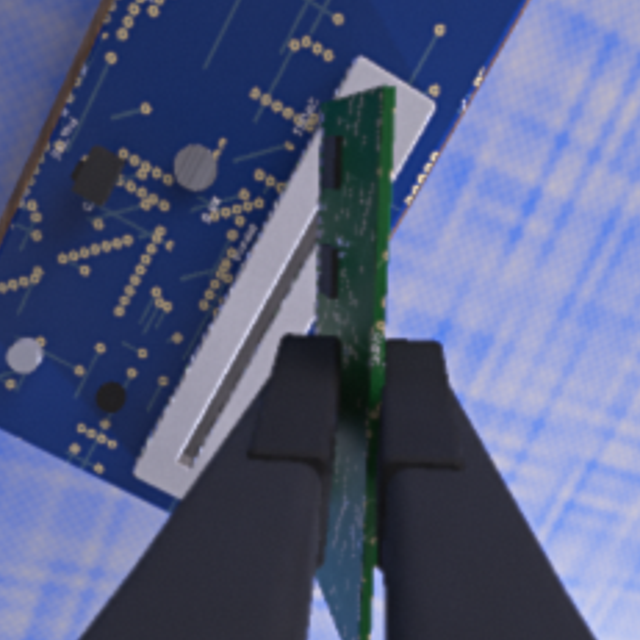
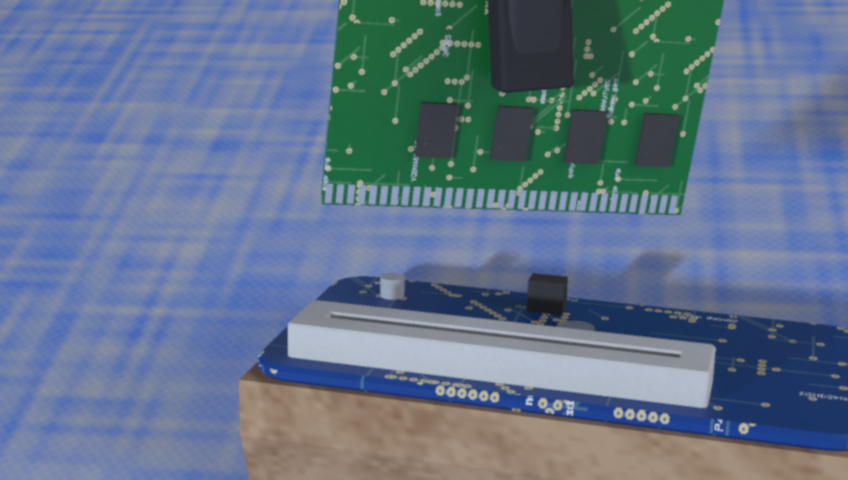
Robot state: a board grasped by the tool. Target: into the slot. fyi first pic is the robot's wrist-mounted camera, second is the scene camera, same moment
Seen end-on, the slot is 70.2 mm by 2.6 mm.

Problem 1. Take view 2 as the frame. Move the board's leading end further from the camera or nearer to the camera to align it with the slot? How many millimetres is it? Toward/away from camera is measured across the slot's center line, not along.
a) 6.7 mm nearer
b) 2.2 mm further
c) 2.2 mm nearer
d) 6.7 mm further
d
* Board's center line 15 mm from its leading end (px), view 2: (517, 131)
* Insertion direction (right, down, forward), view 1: [-0.04, -0.36, 0.93]
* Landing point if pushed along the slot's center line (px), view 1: (313, 308)
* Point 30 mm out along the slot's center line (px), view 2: (504, 185)
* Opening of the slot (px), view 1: (275, 299)
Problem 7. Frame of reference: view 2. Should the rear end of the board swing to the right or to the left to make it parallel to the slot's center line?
Left
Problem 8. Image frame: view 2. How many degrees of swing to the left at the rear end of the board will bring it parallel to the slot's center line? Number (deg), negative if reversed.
6
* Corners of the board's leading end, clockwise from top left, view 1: (319, 113), (331, 114), (318, 551), (308, 551)
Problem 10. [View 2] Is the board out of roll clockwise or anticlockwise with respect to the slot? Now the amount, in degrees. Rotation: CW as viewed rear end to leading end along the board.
28 degrees anticlockwise
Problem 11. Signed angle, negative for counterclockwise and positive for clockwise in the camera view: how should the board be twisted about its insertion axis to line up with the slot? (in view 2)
28°
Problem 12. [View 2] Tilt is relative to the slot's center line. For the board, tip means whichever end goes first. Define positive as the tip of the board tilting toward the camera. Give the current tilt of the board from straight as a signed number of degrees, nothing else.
-5
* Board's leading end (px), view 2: (505, 208)
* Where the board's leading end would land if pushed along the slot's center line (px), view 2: (500, 346)
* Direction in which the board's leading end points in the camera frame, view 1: [-0.16, -0.29, 0.94]
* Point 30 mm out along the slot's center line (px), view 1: (275, 339)
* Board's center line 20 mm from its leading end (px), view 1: (341, 369)
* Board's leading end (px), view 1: (319, 345)
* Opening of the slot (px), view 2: (498, 333)
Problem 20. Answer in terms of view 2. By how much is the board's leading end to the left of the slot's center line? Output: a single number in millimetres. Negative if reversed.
-0.5
